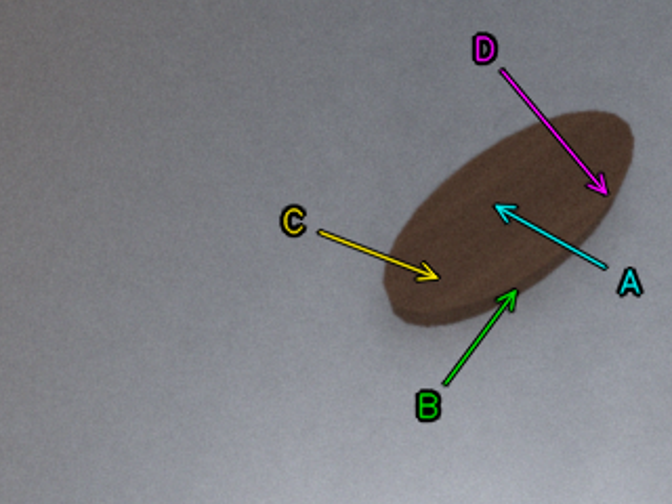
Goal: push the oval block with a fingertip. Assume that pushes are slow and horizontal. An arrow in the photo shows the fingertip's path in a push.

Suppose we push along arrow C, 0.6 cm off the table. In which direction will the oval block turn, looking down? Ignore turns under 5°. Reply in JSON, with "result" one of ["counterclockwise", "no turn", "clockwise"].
{"result": "counterclockwise"}
